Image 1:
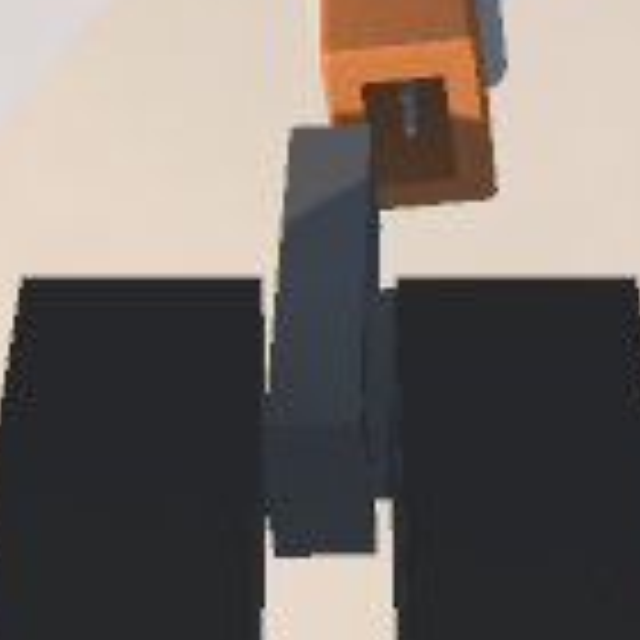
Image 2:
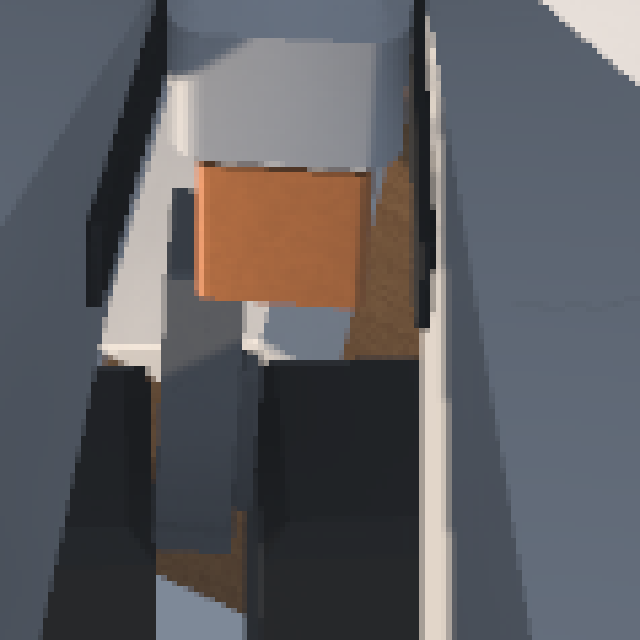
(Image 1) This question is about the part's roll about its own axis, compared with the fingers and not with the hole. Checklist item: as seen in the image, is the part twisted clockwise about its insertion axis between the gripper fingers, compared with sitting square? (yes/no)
No

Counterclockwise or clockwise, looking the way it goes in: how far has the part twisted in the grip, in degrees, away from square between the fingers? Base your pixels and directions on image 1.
counterclockwise, 5 degrees

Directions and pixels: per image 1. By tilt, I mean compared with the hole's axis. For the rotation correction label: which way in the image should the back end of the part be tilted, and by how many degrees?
Right, 2°

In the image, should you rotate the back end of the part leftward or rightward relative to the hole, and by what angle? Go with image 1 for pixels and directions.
Rightward, 2°

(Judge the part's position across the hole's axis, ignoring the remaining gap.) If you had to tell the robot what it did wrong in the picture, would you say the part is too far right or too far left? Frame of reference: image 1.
I'd say it's too far left.

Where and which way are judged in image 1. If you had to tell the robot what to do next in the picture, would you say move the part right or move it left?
I'd say move it right.

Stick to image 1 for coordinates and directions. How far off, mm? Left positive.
4.7 mm

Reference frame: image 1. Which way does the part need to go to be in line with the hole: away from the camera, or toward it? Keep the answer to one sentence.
It needs to go toward the camera.

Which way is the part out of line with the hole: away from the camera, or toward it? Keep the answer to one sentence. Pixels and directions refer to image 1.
It is out of line away from the camera.

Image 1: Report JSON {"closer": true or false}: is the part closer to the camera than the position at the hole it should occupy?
{"closer": false}
